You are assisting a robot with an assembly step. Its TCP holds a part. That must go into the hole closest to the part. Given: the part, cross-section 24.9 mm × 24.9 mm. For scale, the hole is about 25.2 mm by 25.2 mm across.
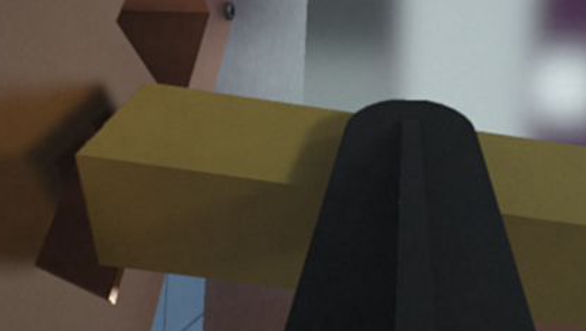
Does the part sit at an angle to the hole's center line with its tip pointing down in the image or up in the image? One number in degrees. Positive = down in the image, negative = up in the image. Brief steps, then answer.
Tip at [117, 168]
50 mm back along its center line: [377, 204]
If it were straight, that would be at [380, 177]
The difference has a component of 26.5 px down in the image
At about 5.28 px/mm, that's 26.5 / 5.28 = 5.0 mm
Its back end leans asin(5.0 / 50) = 6° that way, so its tip points up in the image
=> -6

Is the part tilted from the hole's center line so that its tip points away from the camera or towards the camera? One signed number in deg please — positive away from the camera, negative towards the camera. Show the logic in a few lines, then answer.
If it were straight, the part would be seen about 61° from end-on
It's seen about 66° from end-on
Its back end leans 66 - 61 = 5° away from the camera, so its tip points towards the camera
=> -5

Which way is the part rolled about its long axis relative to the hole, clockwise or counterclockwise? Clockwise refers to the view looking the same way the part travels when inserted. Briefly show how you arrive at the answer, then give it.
Across its tip, its midline runs from [109, 118] to [124, 212]
Matched to the hole, that would run from [95, 140] to [135, 191]
So it's rolled about 27° clockwise
=> Clockwise
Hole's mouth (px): [104, 214]
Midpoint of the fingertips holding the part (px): [407, 175]
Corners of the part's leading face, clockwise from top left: [138, 89], [148, 178], [95, 254], [75, 154]
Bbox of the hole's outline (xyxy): [39, 122, 149, 298]
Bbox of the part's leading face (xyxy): [75, 89, 148, 254]
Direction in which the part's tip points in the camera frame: [-0.99, -0.14, -0.05]
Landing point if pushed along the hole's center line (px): [109, 168]
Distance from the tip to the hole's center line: 8.7 mm
